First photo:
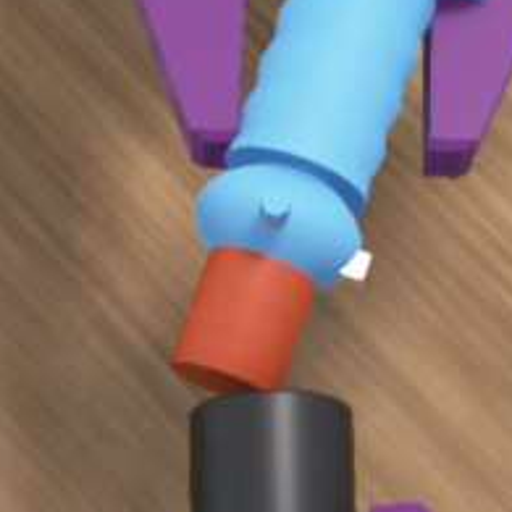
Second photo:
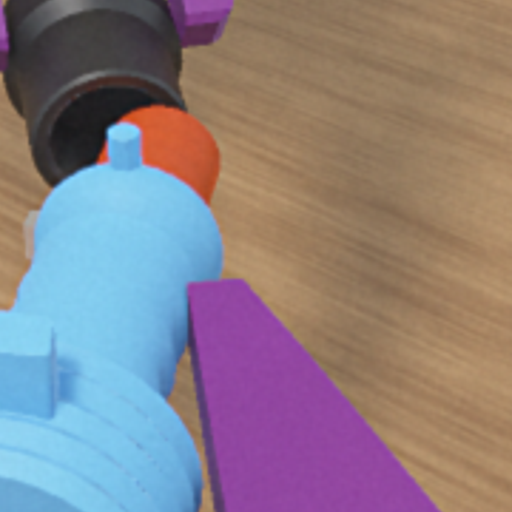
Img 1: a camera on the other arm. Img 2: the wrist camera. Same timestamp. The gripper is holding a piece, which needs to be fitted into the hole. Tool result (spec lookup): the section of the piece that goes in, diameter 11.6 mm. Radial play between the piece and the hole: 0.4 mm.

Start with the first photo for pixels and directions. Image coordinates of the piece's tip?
[221, 383]

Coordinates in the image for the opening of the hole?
[270, 411]

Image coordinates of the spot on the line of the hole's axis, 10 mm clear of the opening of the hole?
[268, 316]

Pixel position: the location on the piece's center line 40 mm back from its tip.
[349, 32]

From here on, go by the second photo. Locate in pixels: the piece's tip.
[164, 154]

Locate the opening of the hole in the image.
[111, 141]

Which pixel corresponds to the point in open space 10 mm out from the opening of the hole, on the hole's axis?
[125, 198]

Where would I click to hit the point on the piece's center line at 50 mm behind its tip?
[37, 485]

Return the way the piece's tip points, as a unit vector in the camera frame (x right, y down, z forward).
[0.28, -0.55, 0.79]

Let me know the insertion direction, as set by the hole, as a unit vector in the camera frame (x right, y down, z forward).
[-0.08, -0.59, 0.81]

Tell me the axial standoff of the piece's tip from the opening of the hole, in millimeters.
3 mm

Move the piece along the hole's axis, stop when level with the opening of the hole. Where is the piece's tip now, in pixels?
[159, 138]

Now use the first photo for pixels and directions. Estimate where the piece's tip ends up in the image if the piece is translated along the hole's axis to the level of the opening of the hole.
[221, 412]

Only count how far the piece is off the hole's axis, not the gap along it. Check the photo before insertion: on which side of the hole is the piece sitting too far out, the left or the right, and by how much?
The left, 5 mm

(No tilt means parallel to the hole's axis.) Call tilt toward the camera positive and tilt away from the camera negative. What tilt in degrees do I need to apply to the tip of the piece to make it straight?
+3°

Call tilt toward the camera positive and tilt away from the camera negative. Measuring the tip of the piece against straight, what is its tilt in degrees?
-3°

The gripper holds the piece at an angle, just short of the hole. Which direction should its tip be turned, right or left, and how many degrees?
Right, 20 degrees

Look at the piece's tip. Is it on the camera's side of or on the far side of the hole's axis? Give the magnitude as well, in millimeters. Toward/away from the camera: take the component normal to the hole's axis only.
0 mm
